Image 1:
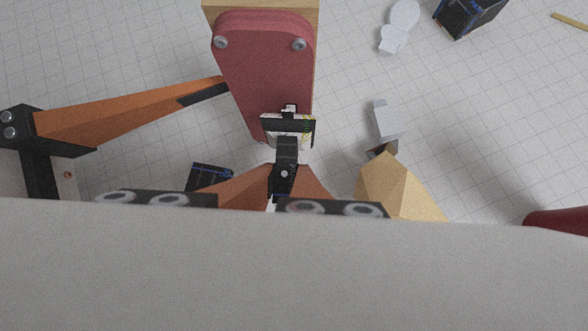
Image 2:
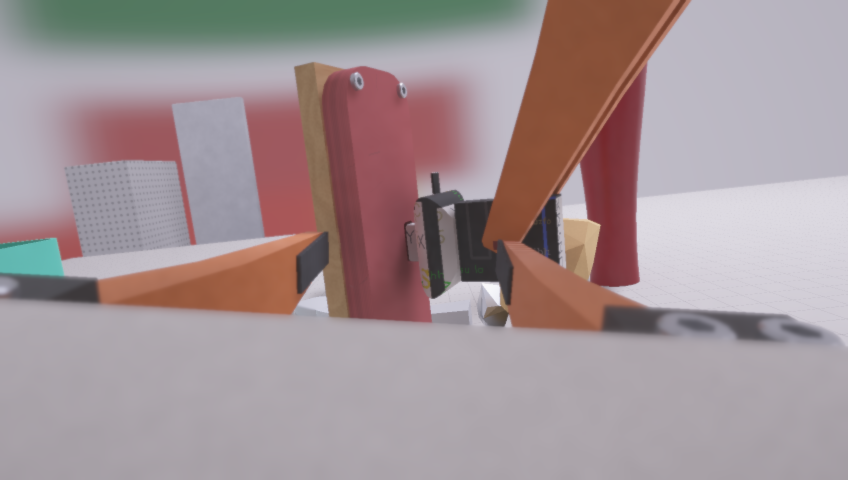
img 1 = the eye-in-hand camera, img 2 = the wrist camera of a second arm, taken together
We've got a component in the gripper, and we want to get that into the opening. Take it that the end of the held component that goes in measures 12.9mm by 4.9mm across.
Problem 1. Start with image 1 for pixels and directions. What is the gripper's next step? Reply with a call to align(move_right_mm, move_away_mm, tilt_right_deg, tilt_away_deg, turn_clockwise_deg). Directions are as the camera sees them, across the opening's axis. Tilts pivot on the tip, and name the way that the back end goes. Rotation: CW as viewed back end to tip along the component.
align(0.1, 0.0, 0, 0, 0)
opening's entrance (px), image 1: (291, 110)
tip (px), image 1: (291, 110)
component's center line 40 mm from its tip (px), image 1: (286, 183)
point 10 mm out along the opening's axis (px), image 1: (290, 127)
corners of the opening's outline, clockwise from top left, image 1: (284, 103), (297, 103), (297, 116), (285, 115)
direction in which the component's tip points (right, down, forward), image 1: [0.06, -0.96, 0.27]
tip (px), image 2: (410, 242)
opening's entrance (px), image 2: (410, 242)
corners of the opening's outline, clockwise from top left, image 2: (403, 222), (412, 220), (416, 260), (408, 264)
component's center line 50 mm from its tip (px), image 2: (555, 237)
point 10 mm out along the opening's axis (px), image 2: (436, 241)
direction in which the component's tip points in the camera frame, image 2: [-0.90, 0.03, 0.44]
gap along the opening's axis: 0.2 mm
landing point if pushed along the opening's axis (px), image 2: (410, 242)
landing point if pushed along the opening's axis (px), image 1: (291, 110)
